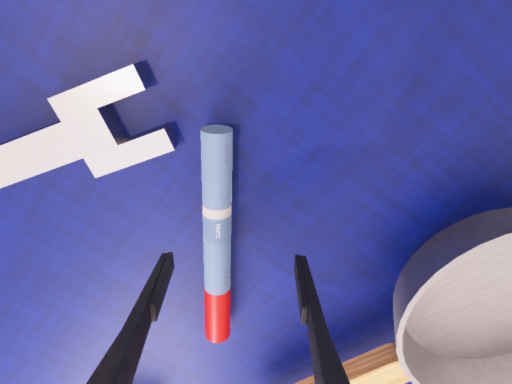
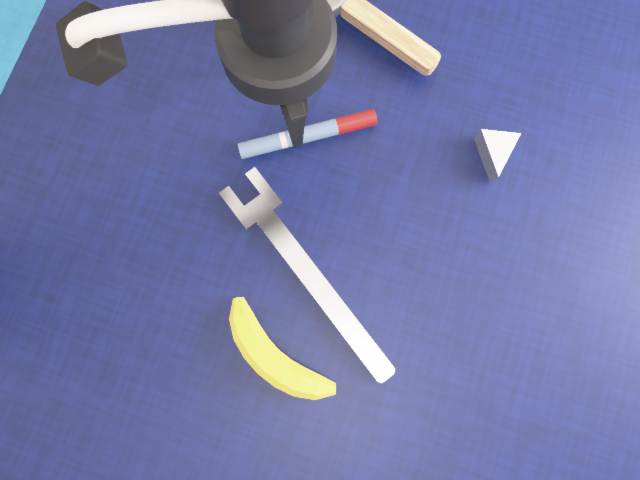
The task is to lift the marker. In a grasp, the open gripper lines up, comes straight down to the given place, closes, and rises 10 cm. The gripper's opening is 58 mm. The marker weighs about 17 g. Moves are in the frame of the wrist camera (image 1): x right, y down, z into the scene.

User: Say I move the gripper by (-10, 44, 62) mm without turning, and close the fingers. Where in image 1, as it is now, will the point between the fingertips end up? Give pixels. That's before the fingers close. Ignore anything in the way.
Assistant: (223, 310)

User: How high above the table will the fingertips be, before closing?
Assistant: 5 mm

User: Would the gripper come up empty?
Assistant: No.
